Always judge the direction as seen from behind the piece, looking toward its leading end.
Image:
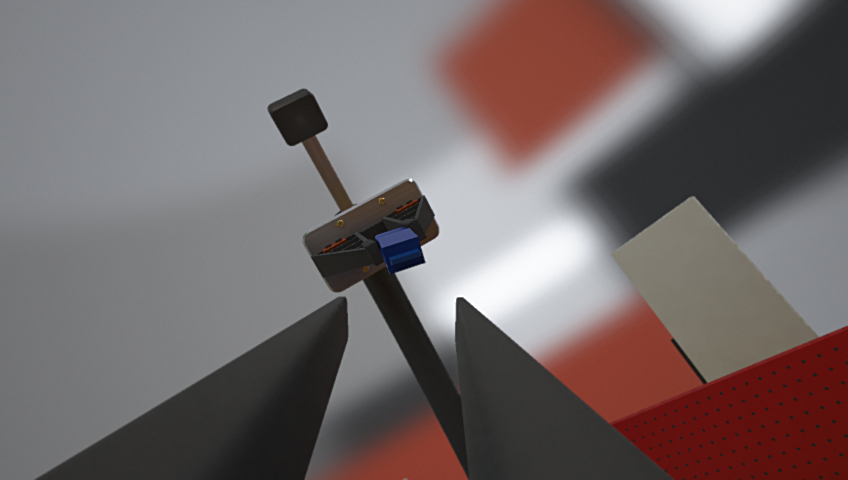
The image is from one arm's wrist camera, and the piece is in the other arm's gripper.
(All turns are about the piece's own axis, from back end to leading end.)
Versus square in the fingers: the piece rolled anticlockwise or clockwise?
anticlockwise
